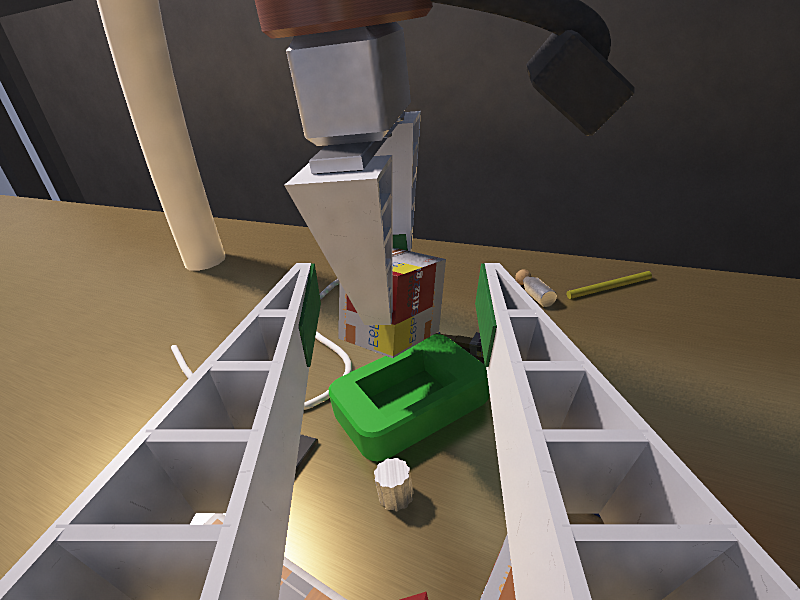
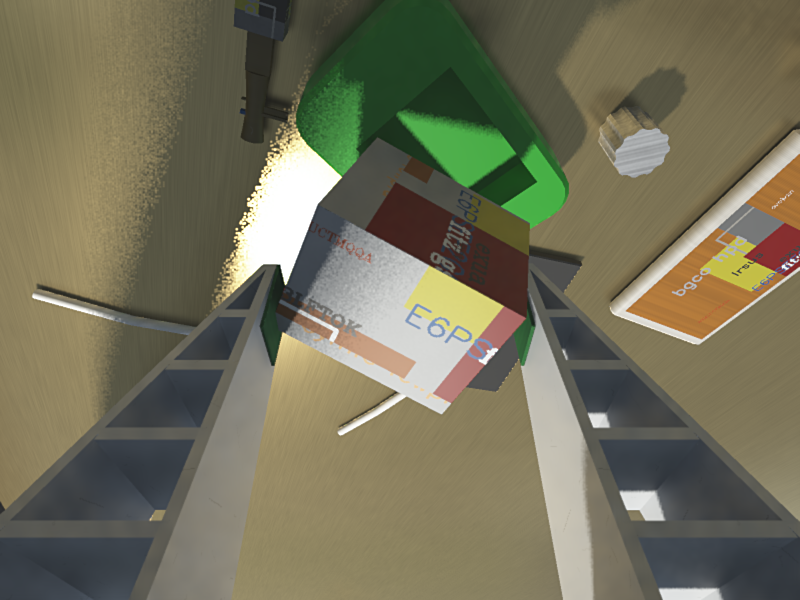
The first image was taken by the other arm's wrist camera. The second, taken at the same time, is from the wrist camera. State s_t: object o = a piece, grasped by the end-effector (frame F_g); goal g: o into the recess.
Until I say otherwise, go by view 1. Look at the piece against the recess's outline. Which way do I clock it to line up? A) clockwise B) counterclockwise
A

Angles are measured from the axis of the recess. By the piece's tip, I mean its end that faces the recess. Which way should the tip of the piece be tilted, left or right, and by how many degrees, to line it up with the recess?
Right, 12 degrees

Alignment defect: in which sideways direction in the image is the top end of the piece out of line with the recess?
Right

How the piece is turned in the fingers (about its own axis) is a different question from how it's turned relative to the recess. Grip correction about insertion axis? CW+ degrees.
-25°

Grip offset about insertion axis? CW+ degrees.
+25°

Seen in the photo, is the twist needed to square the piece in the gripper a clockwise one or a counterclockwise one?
It's a counterclockwise twist.

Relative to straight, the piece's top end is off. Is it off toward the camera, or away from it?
away

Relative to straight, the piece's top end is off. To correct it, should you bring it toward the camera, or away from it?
toward

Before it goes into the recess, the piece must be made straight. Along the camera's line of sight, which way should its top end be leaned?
Toward the camera

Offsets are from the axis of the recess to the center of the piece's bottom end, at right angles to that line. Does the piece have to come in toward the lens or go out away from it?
in

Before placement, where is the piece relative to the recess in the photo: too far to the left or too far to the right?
It's too far to the left.
